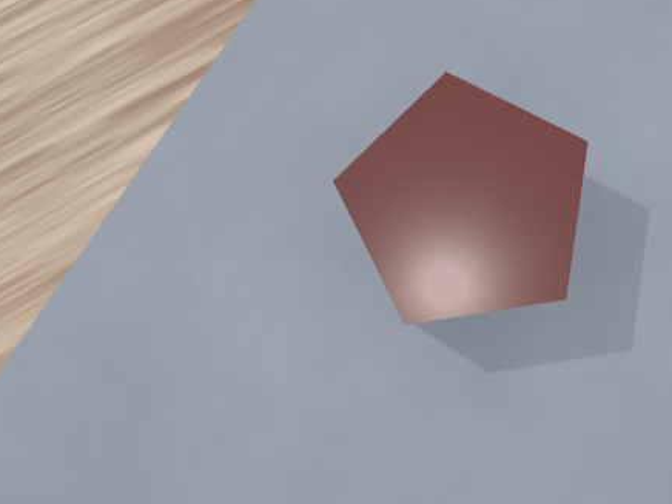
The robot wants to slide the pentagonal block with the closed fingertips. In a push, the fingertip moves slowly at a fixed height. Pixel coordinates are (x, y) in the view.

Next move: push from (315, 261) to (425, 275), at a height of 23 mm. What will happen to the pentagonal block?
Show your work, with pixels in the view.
In the view, it goes mostly right.
The center of mass is at (465, 210).
The push's line passes below the center of mass.
Pushing right, below the center of mass, turns it counterclockwise.
Answer: It slides, and turns counterclockwise by about 25° (seen from above).
